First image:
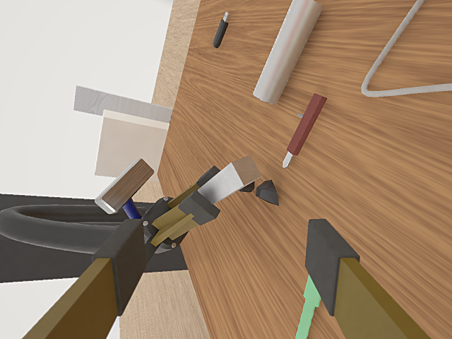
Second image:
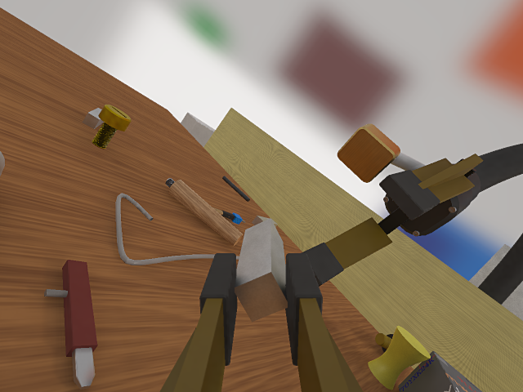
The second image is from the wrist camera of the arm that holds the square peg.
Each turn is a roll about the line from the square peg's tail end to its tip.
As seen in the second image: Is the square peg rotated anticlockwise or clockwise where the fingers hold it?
Anticlockwise
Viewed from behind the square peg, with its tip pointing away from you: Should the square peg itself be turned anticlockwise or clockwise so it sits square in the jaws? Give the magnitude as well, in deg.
26° clockwise
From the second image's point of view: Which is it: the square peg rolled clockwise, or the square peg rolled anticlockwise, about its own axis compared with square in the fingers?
Anticlockwise
